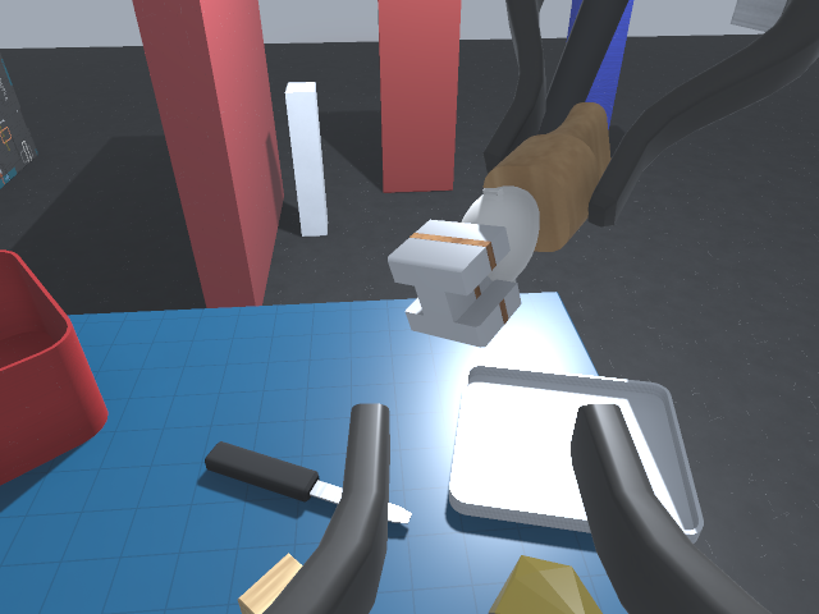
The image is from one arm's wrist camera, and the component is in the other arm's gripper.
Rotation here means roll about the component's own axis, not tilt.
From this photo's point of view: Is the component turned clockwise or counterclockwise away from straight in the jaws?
counterclockwise
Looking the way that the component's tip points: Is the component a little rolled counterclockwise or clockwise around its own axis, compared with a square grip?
clockwise
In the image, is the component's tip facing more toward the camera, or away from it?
toward
